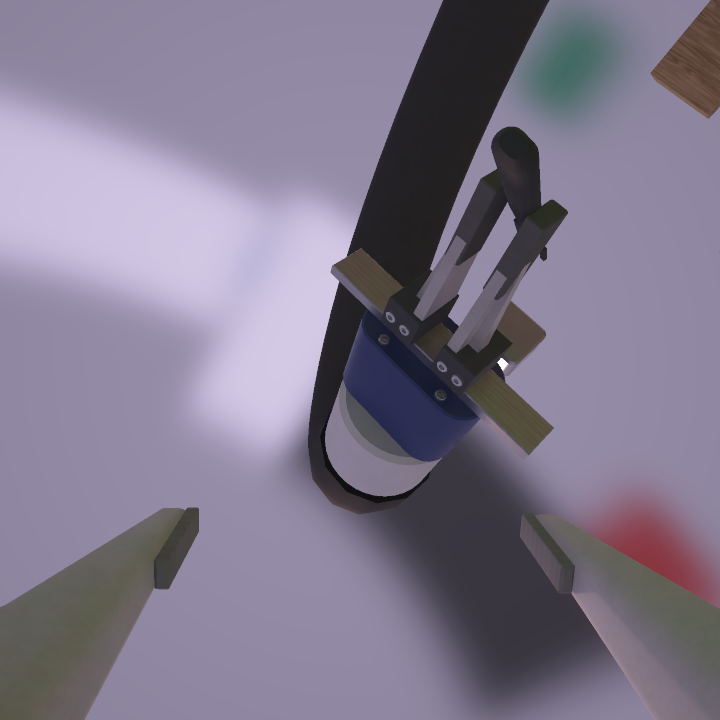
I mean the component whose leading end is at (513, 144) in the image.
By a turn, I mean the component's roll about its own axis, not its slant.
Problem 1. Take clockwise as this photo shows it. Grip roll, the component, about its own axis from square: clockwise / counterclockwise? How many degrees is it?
clockwise, 6°
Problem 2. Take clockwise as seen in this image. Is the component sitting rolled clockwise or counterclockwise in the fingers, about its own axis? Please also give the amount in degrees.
clockwise, 6°
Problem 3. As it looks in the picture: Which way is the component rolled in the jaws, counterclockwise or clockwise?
clockwise
